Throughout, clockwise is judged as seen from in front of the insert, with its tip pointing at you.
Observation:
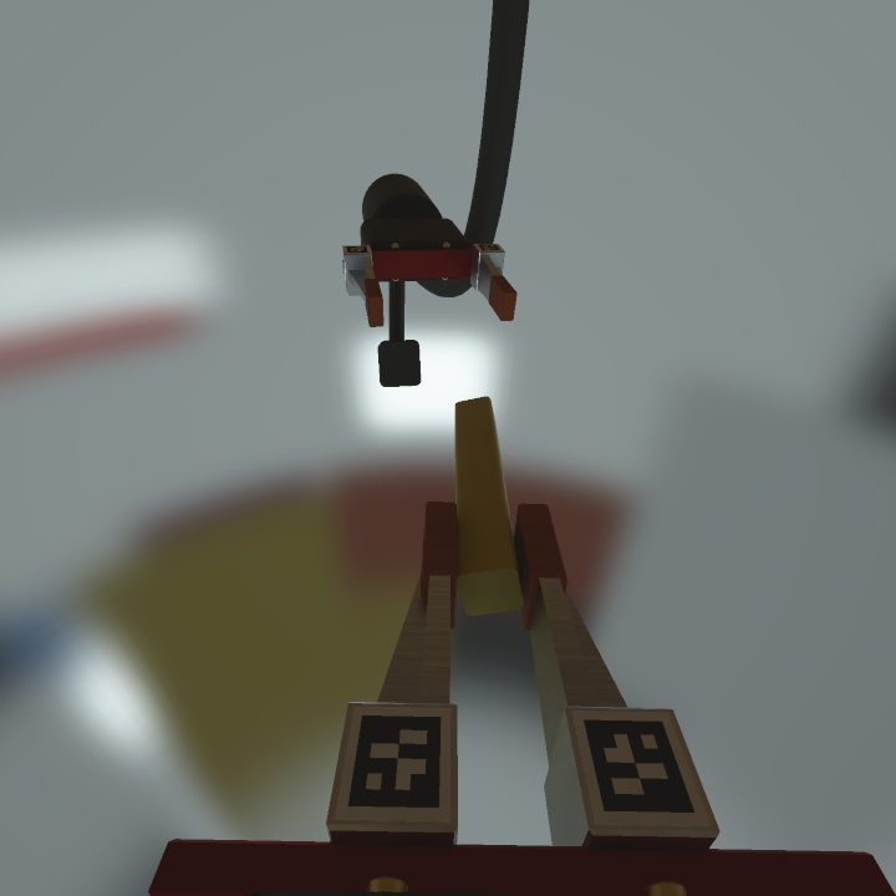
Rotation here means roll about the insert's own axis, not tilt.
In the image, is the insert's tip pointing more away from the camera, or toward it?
Away

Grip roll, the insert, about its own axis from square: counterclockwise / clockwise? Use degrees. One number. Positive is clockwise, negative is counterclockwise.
14

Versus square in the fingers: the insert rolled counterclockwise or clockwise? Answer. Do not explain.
Clockwise
